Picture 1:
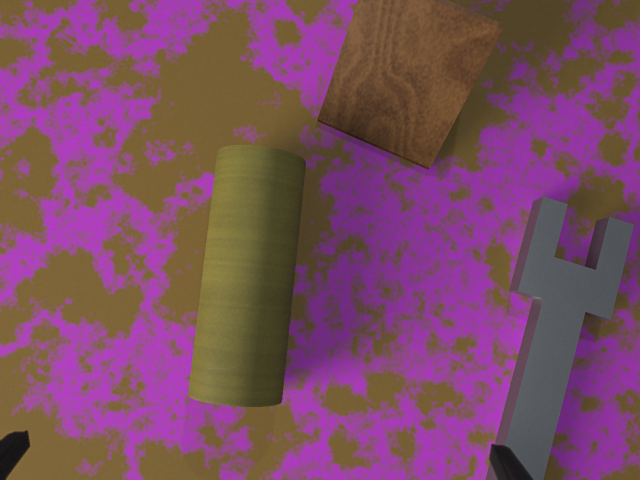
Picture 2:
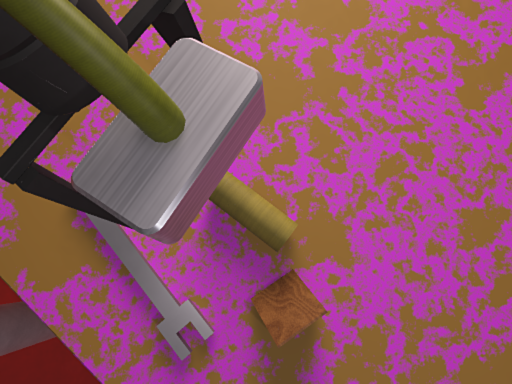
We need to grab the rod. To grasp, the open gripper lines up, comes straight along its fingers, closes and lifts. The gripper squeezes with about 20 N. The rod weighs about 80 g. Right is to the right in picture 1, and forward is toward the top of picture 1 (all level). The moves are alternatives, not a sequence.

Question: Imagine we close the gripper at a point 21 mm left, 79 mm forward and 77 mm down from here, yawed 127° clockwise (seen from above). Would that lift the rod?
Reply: No.

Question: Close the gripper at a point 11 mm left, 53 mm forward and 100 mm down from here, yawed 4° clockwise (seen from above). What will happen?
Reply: It's held firmly, and lifts cleanly.

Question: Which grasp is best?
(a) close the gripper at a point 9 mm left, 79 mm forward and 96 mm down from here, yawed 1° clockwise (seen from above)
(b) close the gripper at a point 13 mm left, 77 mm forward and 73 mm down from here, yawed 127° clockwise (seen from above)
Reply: (a)

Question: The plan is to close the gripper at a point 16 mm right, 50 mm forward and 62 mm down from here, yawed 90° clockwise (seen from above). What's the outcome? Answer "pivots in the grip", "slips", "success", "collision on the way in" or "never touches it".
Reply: never touches it

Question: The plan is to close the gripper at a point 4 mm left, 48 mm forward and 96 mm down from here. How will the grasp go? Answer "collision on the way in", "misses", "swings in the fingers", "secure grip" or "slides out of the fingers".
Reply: secure grip

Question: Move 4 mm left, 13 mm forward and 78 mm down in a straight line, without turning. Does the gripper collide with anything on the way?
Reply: No.

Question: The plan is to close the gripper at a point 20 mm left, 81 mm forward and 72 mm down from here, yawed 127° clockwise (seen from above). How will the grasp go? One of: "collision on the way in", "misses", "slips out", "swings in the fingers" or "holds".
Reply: slips out

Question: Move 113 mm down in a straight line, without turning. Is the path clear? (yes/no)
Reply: no

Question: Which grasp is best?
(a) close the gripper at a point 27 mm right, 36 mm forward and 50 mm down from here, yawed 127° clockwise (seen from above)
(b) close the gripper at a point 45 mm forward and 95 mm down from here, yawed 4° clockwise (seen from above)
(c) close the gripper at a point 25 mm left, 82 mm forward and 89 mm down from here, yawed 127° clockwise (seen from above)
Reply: (b)

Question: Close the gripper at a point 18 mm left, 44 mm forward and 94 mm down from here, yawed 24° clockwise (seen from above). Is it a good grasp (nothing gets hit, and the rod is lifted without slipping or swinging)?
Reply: Yes

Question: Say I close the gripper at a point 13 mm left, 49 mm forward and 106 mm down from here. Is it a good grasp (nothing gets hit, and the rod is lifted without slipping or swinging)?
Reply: No.

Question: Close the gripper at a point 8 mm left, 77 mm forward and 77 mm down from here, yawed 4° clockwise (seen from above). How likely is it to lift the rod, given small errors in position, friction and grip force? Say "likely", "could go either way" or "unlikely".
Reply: could go either way
